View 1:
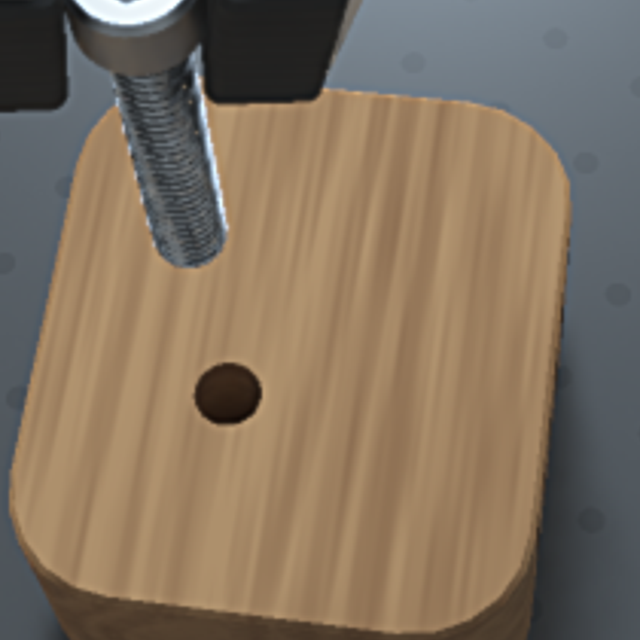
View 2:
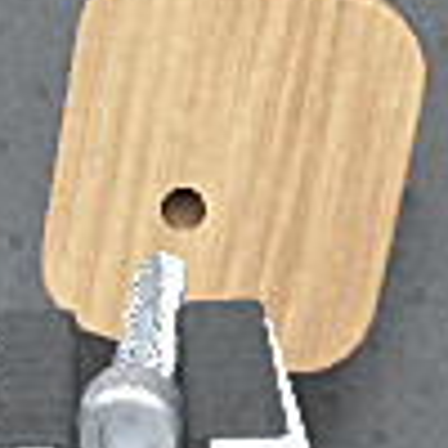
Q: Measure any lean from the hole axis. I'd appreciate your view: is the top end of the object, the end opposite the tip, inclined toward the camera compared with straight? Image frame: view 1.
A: Yes
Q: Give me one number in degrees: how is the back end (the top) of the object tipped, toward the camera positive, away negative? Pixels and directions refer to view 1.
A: +3°
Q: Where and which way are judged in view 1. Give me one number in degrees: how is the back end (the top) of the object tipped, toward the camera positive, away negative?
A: +3°
